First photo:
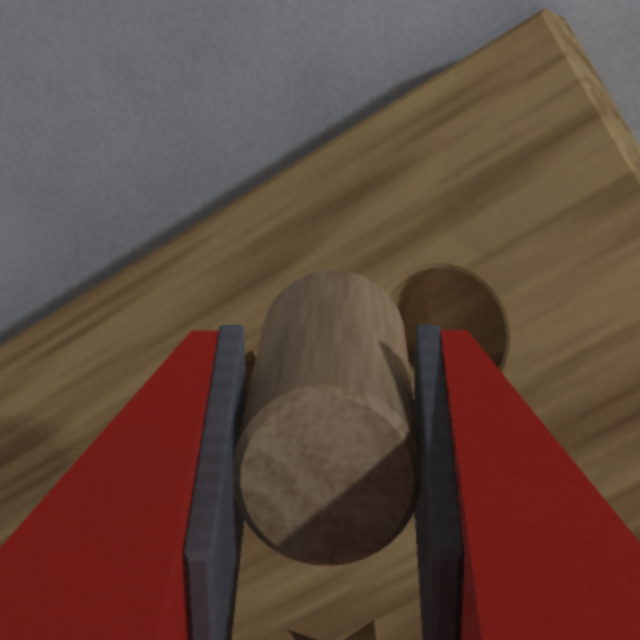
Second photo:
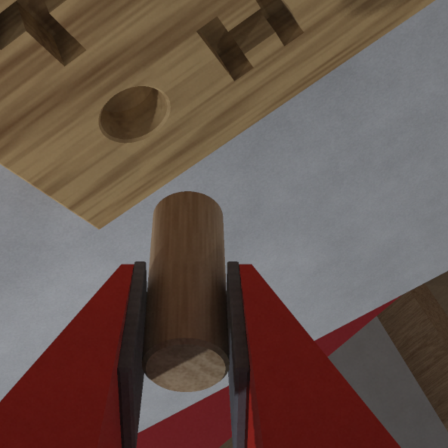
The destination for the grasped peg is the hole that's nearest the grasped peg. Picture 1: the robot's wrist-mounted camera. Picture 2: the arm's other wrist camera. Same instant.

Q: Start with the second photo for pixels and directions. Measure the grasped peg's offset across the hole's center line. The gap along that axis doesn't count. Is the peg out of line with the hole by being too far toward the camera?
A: No
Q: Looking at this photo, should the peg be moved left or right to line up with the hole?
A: It should be moved left.
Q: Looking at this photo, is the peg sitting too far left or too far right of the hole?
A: It's sitting too far right.
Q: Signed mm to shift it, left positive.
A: 2 mm
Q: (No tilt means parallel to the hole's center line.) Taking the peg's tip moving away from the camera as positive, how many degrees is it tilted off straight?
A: 15°
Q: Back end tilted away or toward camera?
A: toward
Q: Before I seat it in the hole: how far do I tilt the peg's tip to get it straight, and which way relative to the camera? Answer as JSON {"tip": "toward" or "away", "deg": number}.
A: {"tip": "toward", "deg": 15}
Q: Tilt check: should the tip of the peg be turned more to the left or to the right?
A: left
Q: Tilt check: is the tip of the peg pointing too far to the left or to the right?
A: right
